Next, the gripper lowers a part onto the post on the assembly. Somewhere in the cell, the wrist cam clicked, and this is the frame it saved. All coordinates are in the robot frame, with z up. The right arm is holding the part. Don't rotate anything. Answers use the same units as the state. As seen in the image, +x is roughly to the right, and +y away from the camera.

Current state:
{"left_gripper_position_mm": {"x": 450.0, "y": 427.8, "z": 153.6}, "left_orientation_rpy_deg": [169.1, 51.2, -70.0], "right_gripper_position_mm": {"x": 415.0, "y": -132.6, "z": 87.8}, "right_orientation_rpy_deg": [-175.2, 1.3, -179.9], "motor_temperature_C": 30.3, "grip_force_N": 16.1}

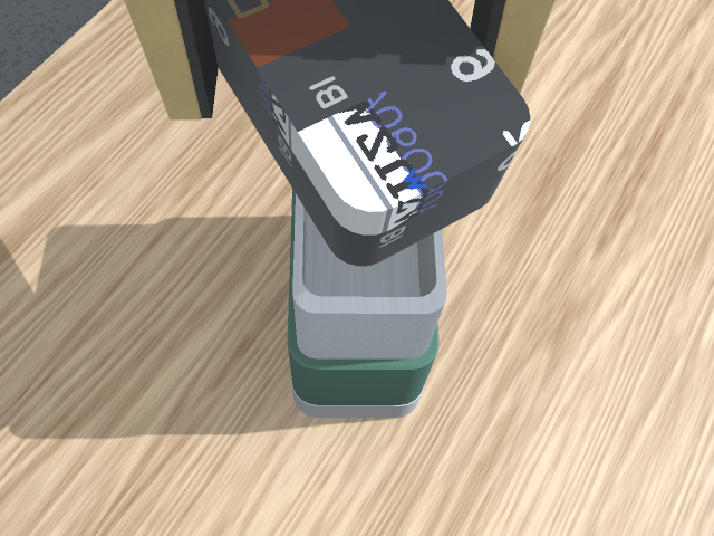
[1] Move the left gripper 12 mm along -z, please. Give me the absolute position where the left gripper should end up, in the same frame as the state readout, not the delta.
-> {"x": 450.0, "y": 427.8, "z": 141.6}
